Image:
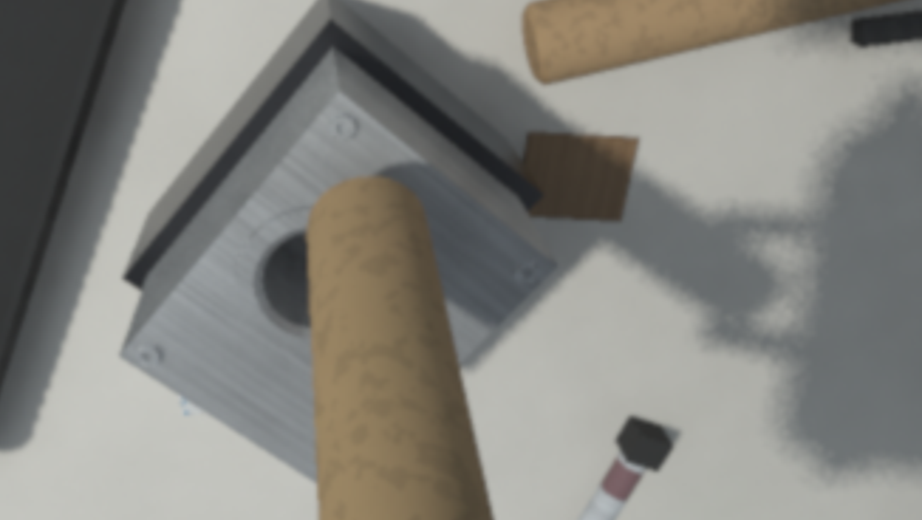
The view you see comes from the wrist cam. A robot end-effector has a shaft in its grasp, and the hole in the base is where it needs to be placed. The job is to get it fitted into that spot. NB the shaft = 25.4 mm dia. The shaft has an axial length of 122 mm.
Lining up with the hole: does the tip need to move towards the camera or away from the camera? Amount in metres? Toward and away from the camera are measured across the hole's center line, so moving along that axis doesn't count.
0.020 m away
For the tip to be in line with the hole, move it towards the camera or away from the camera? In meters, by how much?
0.020 m away
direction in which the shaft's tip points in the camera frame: [-0.03, -0.59, 0.80]
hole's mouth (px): (316, 284)
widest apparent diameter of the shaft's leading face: 100 px
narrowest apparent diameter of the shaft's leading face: 82 px
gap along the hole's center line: 0.013 m
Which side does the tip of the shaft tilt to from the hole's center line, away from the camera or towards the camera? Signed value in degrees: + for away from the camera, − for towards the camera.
-12
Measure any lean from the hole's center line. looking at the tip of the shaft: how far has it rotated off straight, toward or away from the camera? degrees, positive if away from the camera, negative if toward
-12°
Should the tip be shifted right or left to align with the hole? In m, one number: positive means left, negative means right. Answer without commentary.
0.012
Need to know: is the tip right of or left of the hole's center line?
right
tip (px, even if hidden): (366, 221)
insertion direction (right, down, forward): [-0.01, -0.42, 0.91]
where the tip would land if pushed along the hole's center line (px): (362, 200)
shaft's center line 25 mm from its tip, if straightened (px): (374, 272)
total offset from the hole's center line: 0.024 m
